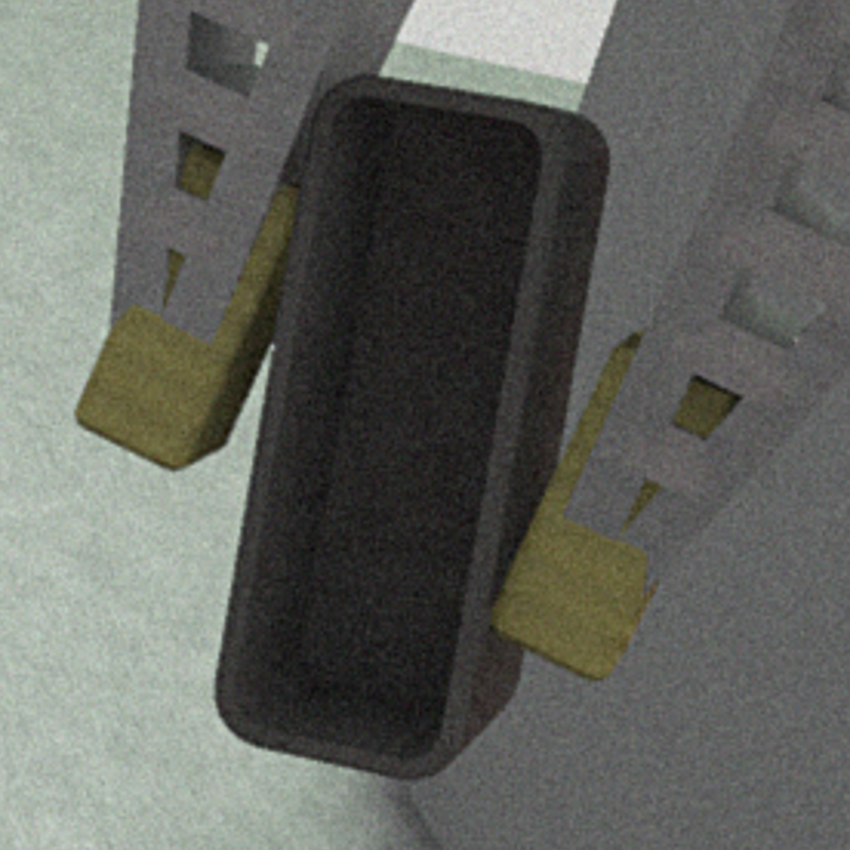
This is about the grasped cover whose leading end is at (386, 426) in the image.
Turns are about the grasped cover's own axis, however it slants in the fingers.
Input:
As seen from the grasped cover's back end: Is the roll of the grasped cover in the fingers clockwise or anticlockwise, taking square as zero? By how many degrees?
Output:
15° clockwise
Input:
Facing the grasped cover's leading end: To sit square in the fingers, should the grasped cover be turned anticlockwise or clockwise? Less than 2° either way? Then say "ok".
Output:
Clockwise
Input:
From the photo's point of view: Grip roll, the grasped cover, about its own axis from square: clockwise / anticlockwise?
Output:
Anticlockwise
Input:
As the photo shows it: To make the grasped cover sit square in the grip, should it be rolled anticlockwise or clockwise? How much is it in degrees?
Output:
15° clockwise
